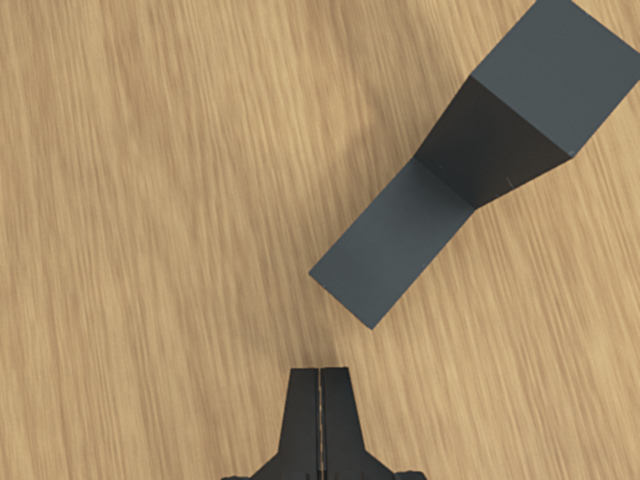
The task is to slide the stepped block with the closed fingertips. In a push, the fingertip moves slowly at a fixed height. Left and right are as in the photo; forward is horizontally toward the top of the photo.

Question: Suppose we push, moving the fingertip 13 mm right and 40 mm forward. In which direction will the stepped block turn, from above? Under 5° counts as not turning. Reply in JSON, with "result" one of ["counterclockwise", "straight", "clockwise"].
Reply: {"result": "clockwise"}
